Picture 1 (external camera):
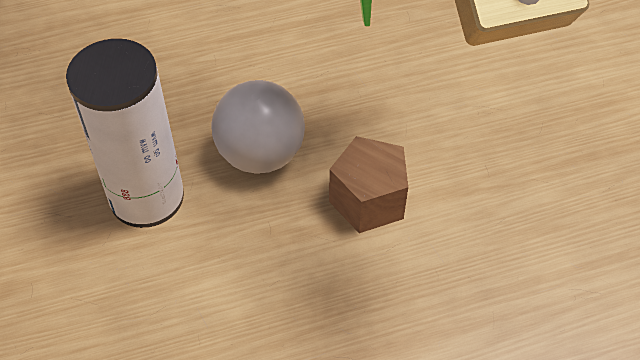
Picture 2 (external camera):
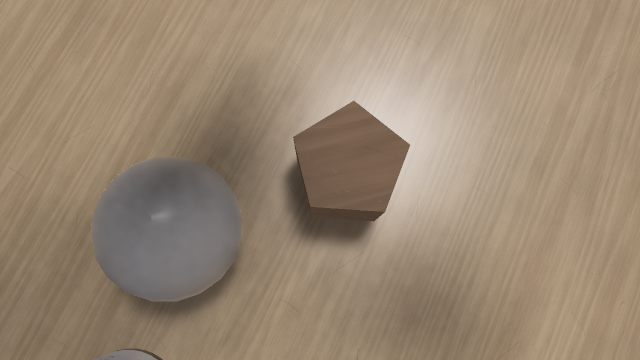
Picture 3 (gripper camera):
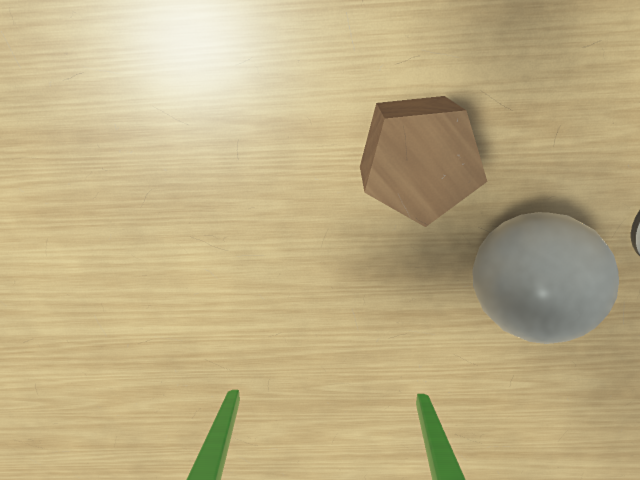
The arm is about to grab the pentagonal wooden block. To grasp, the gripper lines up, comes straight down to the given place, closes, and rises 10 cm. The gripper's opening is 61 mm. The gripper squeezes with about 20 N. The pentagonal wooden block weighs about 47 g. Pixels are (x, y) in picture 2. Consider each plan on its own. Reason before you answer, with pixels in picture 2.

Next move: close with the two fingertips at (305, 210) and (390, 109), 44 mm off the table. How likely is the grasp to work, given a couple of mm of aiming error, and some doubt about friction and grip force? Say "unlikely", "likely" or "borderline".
Way in: clear.
Between the pads: nothing. They close 4 mm short of it.
Answer: unlikely

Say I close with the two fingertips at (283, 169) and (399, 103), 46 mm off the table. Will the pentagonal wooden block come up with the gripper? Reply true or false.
Way in: clear.
Between the pads: nothing. They close 6 mm short of it.
Answer: false

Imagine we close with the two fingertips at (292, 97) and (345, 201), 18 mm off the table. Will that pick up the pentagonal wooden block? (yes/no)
Way in: a finger hits the pentagonal wooden block at (352, 192).
Answer: no

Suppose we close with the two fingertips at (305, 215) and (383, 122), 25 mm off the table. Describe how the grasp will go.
Way in: clear.
The fingers overlap it by 15 mm from their tips.
Width at the pads: 51 mm
Once gripped, the pads press on it head-on.
Weight: about 47 g
Center of mass: (347, 168), 3 mm horizontally from the middle of where it's gripped
The pads can hold that.
Answer: It's held firmly, and lifts cleanly.

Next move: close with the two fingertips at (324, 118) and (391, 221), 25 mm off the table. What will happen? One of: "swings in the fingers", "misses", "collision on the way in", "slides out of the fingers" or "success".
Way in: clear.
The fingers overlap it by 15 mm from their tips.
Width at the pads: 51 mm
Once gripped, the pads press on it about 20° from head-on.
Weight: about 47 g
Center of mass: (347, 168), 4 mm horizontally from the middle of where it's gripped
The pads can hold that.
Answer: success

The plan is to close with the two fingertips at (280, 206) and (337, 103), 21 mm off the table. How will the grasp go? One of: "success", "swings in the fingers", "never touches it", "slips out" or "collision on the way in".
Way in: clear.
The fingers overlap it by 19 mm from their tips.
They meet a corner or a slope.
That's too steep for friction to hold.
Answer: slips out
